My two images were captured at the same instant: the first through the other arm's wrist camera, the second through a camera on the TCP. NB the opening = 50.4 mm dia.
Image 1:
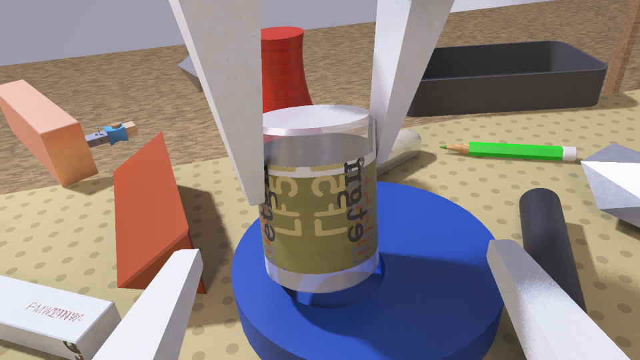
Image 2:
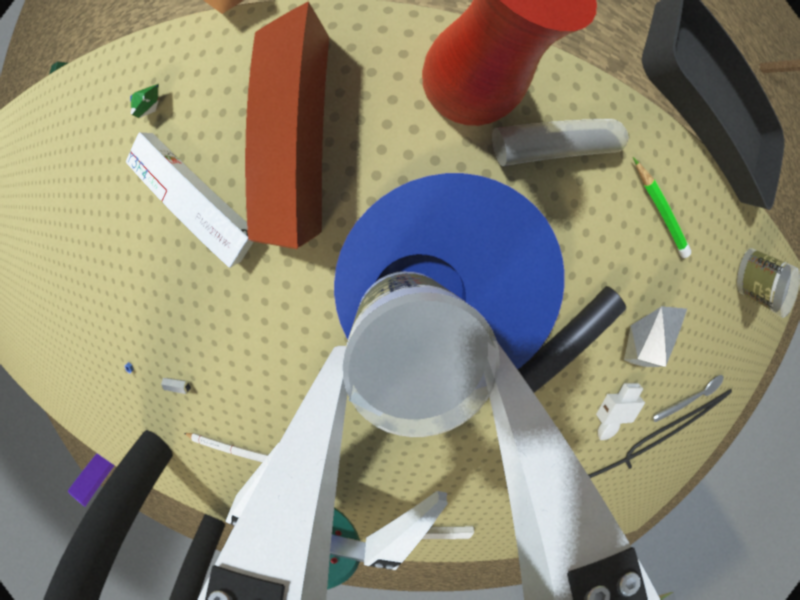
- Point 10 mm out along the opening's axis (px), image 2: (420, 308)
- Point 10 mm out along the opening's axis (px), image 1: (330, 250)
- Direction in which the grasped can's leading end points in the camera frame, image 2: [-0.07, -0.19, 0.98]

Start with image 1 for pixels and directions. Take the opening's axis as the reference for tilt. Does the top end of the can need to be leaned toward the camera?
Yes
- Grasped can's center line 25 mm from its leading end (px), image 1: (318, 211)
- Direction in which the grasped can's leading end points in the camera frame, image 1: [0.07, 0.94, 0.33]

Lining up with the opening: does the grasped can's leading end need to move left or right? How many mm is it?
4 mm right

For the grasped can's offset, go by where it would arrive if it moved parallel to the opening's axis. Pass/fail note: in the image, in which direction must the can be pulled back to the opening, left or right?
Right
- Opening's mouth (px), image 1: (331, 266)
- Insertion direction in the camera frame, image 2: [0.02, -0.38, 0.93]
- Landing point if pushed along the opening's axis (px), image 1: (323, 280)
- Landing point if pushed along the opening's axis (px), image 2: (406, 311)

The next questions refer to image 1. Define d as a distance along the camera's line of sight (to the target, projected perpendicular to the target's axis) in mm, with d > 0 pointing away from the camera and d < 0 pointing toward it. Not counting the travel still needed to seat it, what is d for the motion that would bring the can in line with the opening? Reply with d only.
9
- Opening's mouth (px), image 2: (419, 300)
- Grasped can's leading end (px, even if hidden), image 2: (406, 319)
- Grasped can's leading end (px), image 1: (322, 263)
